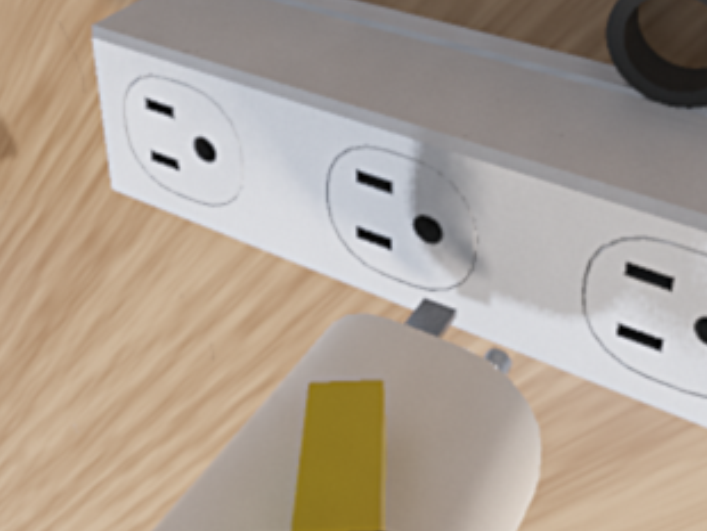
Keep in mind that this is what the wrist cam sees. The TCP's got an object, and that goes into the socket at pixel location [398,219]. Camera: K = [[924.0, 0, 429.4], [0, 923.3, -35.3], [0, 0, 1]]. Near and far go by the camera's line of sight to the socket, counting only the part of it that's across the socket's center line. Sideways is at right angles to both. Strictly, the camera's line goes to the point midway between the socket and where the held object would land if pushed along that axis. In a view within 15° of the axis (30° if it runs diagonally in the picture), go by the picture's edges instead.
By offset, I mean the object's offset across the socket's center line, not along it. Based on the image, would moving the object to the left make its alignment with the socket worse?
No
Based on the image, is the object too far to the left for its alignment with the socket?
No
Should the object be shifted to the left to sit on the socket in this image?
Yes
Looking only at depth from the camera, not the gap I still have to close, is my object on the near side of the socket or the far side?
It's on the far side.
